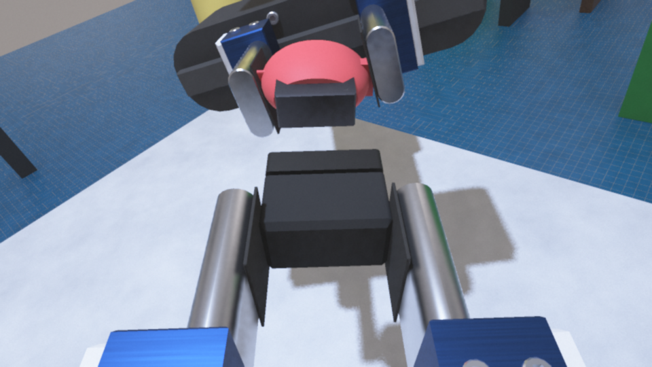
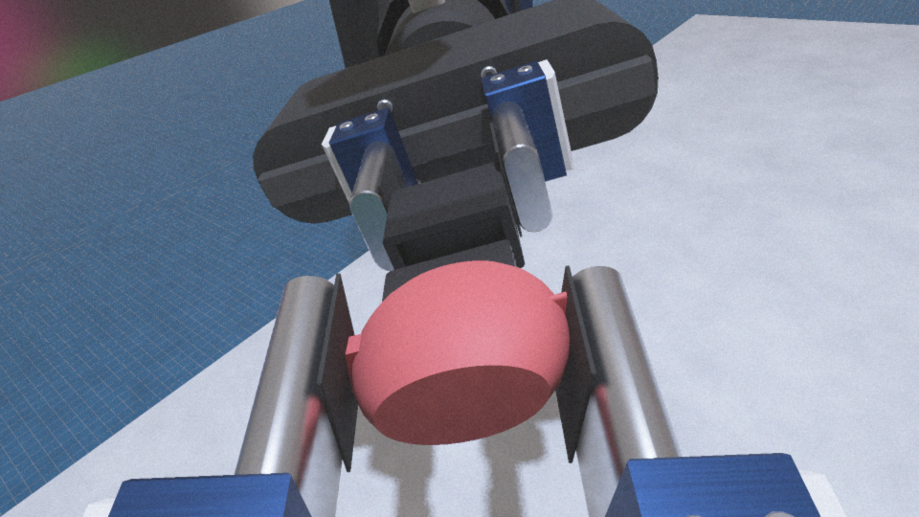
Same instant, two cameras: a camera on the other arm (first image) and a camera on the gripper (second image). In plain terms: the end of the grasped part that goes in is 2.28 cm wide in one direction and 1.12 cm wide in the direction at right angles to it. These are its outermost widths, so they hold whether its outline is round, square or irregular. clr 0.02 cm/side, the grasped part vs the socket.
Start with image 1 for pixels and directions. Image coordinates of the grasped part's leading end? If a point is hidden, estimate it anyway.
x=316, y=112
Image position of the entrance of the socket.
x=324, y=174
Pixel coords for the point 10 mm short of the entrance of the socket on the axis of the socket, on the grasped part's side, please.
x=323, y=150
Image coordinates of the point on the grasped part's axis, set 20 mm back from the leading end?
x=315, y=76
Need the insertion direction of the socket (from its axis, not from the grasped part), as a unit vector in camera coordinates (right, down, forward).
[0.03, 0.71, -0.71]
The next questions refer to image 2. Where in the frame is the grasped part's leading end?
x=455, y=278
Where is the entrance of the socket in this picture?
x=454, y=253
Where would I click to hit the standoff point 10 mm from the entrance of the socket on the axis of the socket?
x=455, y=279
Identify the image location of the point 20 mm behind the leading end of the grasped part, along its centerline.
x=458, y=353
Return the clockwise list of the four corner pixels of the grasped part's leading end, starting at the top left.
x=389, y=271, x=505, y=239, x=520, y=286, x=409, y=314
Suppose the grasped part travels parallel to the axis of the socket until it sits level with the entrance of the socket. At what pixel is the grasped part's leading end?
x=454, y=226
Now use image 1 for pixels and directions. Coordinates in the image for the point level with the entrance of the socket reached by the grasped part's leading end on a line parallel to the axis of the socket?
x=316, y=155
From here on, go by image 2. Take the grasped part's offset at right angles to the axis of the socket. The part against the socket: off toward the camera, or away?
toward the camera
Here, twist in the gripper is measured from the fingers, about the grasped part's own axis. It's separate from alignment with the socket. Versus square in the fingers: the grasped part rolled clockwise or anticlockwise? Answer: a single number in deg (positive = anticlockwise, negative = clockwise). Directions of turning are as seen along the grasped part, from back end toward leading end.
16
